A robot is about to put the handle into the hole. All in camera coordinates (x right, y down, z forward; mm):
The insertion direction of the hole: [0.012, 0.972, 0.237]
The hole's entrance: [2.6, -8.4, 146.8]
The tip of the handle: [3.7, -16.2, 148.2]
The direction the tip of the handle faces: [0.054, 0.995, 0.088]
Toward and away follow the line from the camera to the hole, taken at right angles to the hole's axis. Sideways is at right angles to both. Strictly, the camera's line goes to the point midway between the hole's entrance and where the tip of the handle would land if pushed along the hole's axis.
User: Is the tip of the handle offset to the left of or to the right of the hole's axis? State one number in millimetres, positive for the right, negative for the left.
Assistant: 1.1
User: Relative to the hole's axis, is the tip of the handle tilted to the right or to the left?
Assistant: right
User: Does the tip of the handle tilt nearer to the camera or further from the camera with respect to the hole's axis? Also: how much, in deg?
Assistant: nearer, 9 deg
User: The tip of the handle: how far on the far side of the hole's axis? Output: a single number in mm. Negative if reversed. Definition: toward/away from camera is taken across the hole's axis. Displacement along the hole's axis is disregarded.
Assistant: 3.2
